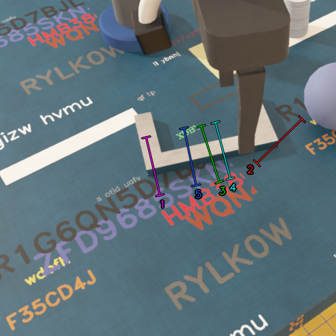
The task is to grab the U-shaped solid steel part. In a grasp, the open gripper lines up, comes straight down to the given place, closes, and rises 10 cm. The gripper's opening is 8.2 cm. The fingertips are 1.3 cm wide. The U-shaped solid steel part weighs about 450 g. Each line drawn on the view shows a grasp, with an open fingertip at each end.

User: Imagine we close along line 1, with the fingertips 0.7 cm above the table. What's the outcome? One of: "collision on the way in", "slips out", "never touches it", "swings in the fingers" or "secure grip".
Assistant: collision on the way in
